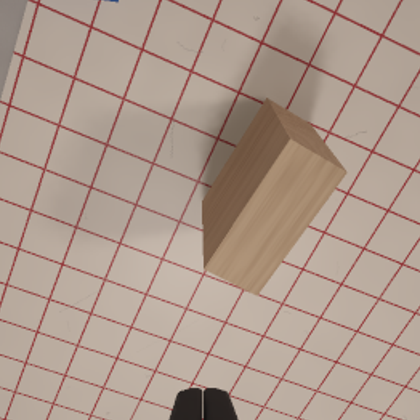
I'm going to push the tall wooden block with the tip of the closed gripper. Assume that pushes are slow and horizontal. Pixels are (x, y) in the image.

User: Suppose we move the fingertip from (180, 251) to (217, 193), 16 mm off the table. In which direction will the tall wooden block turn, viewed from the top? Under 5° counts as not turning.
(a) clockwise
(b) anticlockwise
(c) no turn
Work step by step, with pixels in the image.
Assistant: In the image, it goes mostly up.
The center of mass is at (262, 189). Projected to the push's height, it's at (257, 173).
The push's line passes left of the center of mass.
Pushing up, left of the center of mass, turns it clockwise.
Answer: a
